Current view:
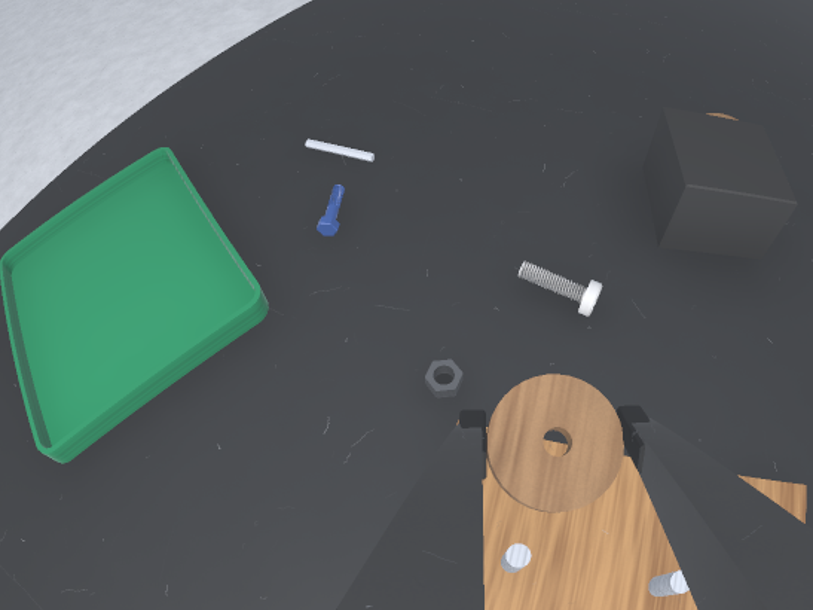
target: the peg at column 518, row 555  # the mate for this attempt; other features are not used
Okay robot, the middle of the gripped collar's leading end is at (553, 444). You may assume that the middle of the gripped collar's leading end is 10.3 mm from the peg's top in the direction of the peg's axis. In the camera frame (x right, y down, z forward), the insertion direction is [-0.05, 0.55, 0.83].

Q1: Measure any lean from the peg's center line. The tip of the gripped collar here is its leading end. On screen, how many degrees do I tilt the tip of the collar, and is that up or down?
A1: 9°, down
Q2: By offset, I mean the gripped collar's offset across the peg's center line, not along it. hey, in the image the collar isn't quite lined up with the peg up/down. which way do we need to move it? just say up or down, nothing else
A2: down
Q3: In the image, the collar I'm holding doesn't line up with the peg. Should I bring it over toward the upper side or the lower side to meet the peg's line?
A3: lower
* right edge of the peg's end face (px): (531, 555)
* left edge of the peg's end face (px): (505, 555)
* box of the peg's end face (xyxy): [506, 543, 531, 567]
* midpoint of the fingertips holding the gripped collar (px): (551, 420)
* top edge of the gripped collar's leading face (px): (552, 379)
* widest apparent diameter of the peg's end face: 25 px
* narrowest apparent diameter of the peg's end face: 24 px
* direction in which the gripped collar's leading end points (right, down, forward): [-0.11, 0.41, 0.91]
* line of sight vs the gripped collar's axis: 16°
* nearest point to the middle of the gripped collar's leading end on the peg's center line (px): (522, 551)
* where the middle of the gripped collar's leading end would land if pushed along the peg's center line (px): (548, 454)
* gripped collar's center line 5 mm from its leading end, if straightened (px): (556, 439)
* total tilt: 10°
